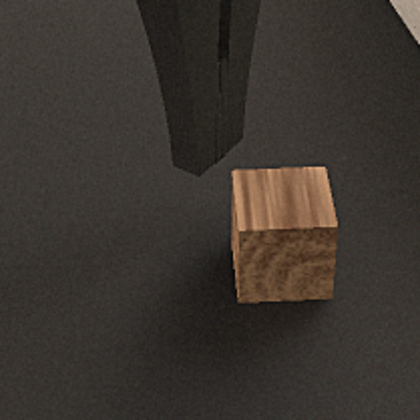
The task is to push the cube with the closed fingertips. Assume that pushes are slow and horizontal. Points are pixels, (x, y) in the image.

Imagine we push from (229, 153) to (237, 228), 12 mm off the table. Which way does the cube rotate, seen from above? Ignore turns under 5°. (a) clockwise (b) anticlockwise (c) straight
b
